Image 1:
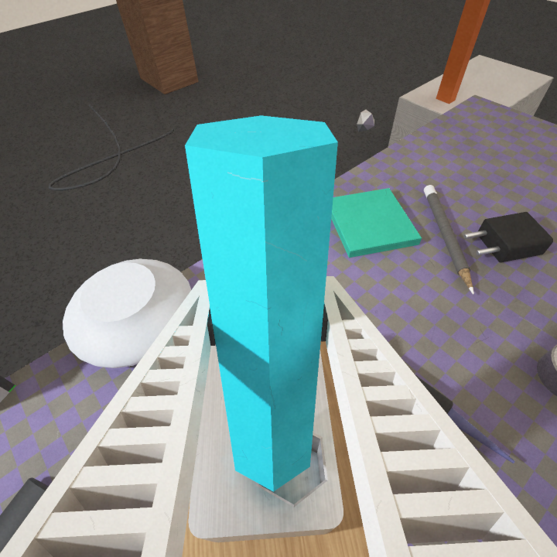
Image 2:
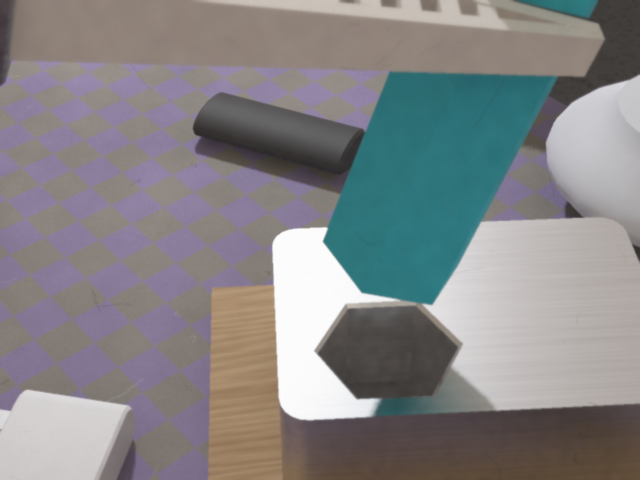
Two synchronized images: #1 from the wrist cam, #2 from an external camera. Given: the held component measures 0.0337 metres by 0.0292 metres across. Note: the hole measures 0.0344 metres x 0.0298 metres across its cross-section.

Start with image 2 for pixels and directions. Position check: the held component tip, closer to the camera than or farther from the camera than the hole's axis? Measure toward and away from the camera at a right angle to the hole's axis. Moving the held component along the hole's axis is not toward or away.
farther
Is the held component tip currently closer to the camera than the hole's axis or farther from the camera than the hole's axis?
farther
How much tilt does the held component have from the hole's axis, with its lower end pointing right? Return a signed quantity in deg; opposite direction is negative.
-16
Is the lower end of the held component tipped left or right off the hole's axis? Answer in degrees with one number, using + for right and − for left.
-16
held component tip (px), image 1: (272, 447)
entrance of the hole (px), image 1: (290, 460)
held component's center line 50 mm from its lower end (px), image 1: (269, 365)
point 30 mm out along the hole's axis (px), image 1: (290, 443)
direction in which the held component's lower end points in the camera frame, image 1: [0.01, 0.81, 0.58]
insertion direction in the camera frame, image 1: [0.03, 0.62, 0.79]
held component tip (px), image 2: (390, 254)
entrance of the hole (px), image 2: (388, 347)
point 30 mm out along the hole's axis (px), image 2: (394, 255)
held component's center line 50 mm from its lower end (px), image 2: (470, 82)
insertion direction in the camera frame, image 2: [0.00, 0.75, 0.66]
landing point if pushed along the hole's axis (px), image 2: (386, 325)
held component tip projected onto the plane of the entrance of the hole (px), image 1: (274, 460)
